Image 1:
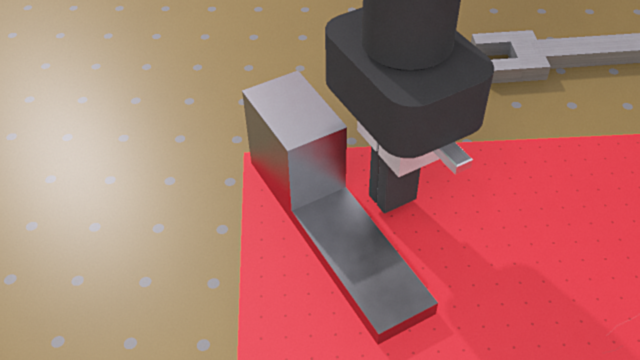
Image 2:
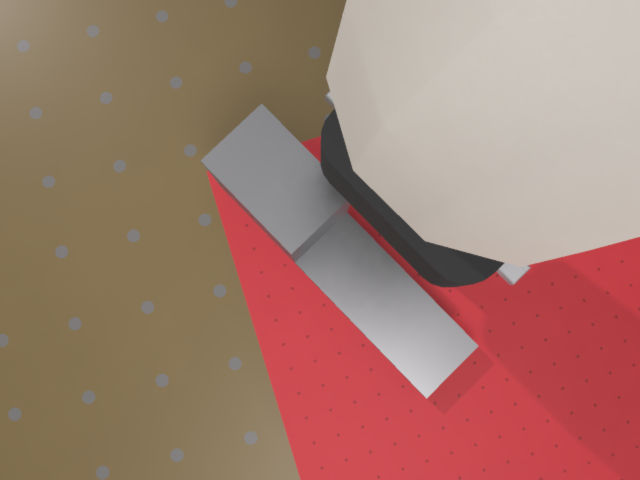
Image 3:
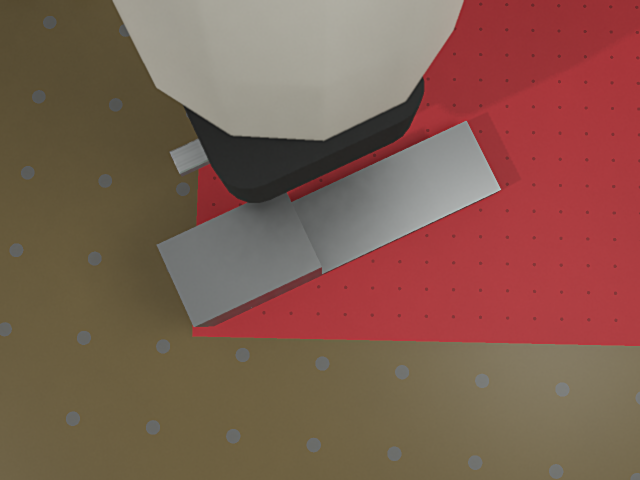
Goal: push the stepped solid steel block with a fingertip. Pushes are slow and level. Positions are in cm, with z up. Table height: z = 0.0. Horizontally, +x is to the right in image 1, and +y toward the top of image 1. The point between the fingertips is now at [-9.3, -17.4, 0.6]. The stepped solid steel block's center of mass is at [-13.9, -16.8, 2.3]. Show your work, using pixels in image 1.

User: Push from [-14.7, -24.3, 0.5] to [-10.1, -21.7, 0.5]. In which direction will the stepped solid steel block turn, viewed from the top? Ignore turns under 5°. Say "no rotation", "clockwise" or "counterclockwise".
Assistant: Center of mass: [309, 171]
Path: [291, 306] to [381, 262]
Looking along the push, its line passes 6.1 cm right of the center of mass.
Pushing on the right turns it counterclockwise.
Answer: counterclockwise
